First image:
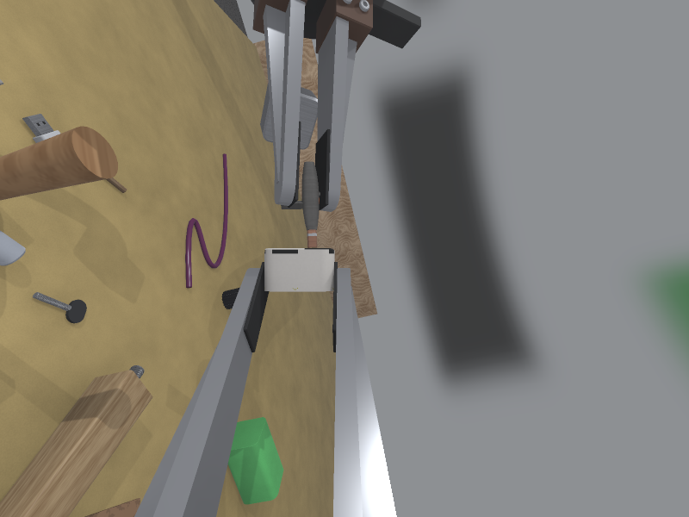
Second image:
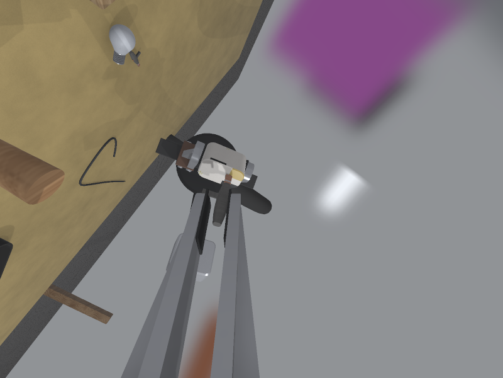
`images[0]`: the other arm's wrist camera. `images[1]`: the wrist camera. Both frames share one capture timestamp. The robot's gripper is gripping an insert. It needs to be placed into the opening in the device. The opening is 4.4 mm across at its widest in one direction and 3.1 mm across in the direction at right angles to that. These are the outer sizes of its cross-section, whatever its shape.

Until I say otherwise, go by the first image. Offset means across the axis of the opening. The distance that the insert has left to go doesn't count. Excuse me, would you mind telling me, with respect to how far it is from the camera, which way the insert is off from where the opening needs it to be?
Too far from the camera
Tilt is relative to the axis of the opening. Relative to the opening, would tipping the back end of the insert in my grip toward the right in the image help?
Yes
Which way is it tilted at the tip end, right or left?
right
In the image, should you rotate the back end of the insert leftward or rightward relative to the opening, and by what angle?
Rightward, 2°
